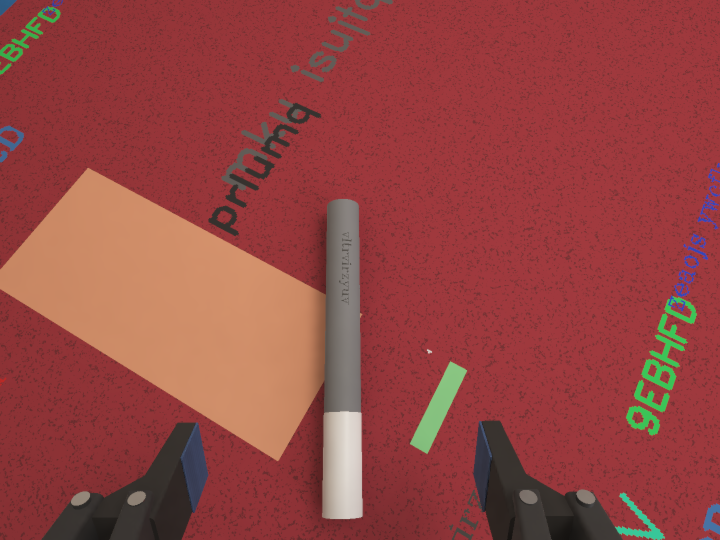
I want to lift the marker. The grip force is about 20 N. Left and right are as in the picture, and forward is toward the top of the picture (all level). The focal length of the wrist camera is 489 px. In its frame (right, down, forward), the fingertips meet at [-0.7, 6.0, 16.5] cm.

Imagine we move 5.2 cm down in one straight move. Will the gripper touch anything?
Yes

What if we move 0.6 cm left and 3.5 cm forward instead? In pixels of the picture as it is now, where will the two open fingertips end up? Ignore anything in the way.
[197, 346] and [450, 344]

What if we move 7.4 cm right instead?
[422, 449] and [698, 448]

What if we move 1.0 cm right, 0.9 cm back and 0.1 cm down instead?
[232, 476] and [508, 475]

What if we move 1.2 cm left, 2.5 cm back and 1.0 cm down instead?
[168, 527] and [438, 527]

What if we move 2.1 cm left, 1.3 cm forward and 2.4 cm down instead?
[172, 414] and [405, 412]

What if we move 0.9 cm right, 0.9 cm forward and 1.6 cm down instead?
[244, 424] and [490, 422]
